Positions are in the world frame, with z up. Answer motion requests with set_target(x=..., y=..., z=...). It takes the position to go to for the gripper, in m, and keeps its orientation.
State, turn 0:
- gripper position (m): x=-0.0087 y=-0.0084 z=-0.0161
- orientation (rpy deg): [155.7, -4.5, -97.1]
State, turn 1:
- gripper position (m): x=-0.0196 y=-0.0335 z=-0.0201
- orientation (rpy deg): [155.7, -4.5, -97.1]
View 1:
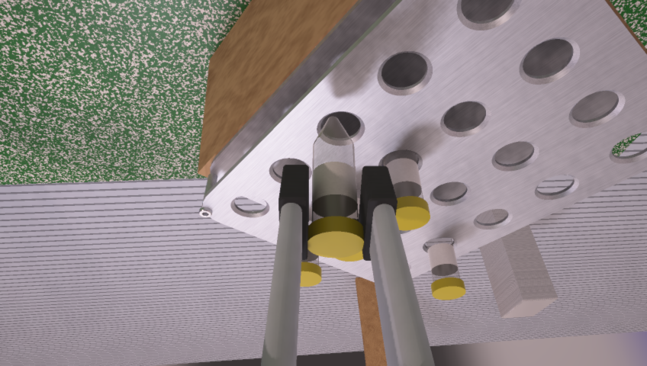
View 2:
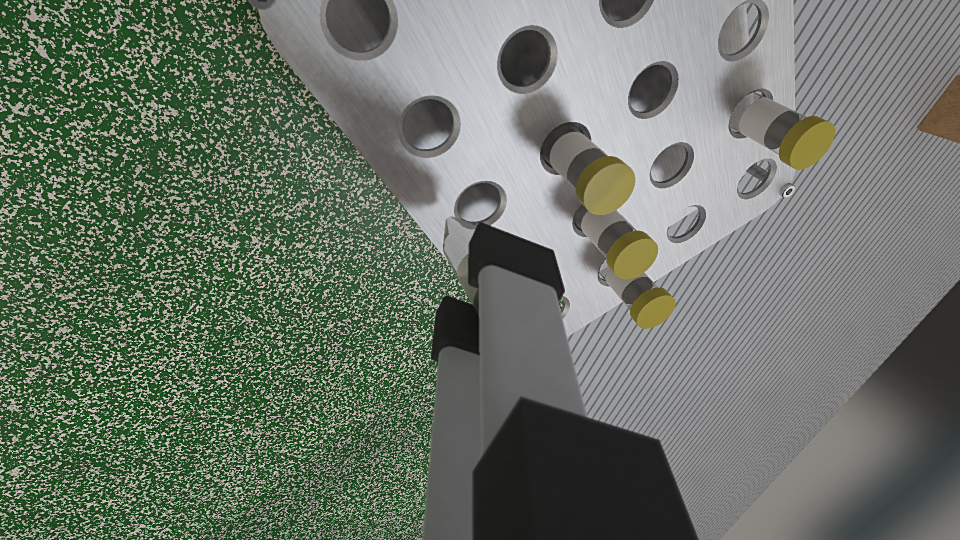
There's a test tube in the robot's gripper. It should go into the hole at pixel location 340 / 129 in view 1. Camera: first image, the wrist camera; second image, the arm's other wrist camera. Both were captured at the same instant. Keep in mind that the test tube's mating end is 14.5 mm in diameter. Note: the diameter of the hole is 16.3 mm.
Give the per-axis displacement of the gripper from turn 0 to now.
x=-0.0109 y=-0.0251 z=-0.0040
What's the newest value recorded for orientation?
[155.7, -4.5, -97.1]
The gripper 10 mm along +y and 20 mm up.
set_target(x=-0.0196, y=-0.0235, z=-0.0001)
